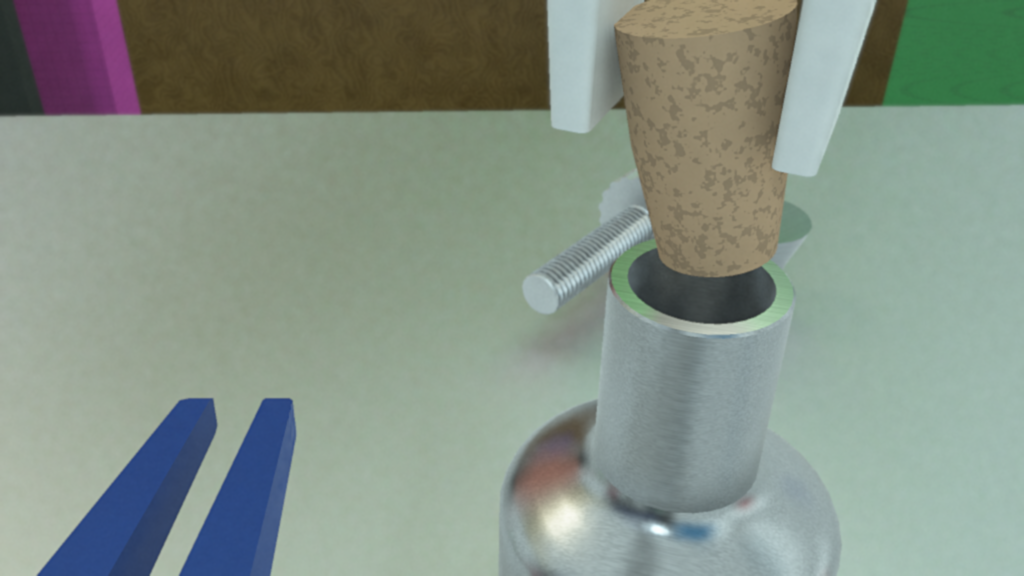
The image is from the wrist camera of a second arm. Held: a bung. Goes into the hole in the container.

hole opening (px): (701, 281)
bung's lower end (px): (717, 248)
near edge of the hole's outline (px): (694, 322)
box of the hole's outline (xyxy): [627, 243, 776, 324]
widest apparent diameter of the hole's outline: 150 px
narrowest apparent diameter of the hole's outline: 78 px
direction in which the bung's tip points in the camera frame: [0.16, 0.86, 0.49]
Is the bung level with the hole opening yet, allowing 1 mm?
no
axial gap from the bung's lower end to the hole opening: 7.5 mm
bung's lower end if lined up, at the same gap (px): (707, 237)
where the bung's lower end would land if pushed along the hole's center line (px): (710, 291)
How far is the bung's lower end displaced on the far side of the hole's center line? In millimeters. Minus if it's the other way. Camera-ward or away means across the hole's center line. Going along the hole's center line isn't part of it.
-2.5
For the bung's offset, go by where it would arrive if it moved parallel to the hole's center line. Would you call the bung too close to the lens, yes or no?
Yes
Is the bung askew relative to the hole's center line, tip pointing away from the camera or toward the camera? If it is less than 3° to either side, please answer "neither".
neither
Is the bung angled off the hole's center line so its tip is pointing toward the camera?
yes
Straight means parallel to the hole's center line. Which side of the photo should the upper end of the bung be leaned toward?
The right.
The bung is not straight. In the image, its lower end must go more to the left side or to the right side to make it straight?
left
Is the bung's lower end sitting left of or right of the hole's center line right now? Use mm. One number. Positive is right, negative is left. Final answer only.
+1.5
